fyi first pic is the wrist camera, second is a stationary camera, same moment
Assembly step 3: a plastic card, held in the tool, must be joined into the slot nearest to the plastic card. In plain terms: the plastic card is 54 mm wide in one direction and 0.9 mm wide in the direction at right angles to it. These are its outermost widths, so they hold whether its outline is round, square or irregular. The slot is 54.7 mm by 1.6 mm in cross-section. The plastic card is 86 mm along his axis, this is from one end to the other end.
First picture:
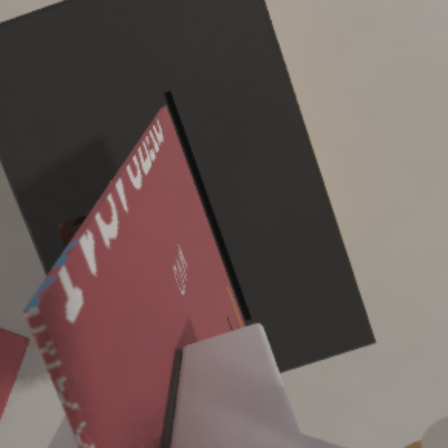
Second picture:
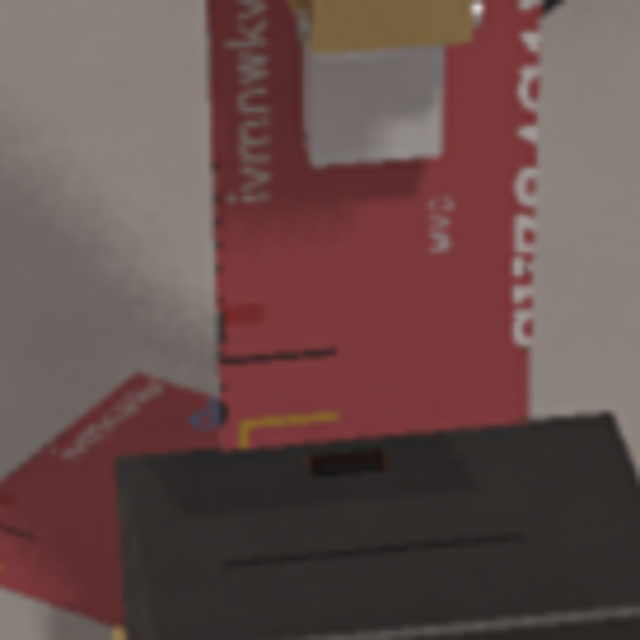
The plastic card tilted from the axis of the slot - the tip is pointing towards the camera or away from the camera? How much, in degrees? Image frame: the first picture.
0.0 degrees
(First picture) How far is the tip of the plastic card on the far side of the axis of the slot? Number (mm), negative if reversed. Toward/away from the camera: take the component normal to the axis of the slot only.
-0.8
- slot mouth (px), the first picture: (208, 209)
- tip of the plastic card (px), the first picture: (213, 244)
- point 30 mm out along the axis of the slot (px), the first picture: (204, 256)
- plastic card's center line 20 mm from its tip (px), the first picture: (210, 286)
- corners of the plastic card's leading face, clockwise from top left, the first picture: (164, 114), (169, 112), (259, 366), (255, 367)
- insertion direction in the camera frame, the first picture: [0.00, -0.16, 0.99]
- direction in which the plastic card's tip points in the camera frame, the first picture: [0.00, -0.16, 0.99]
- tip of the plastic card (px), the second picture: (375, 435)
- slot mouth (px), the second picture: (373, 550)
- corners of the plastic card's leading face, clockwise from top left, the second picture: (228, 447), (520, 420), (521, 423), (229, 450)
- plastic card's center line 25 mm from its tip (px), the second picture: (375, 310)
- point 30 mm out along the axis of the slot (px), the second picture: (373, 407)
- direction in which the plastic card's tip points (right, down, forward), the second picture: [0.02, 0.79, 0.61]
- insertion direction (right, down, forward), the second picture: [0.02, 0.79, 0.61]
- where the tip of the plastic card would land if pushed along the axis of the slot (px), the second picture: (375, 555)
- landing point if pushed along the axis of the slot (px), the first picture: (216, 206)
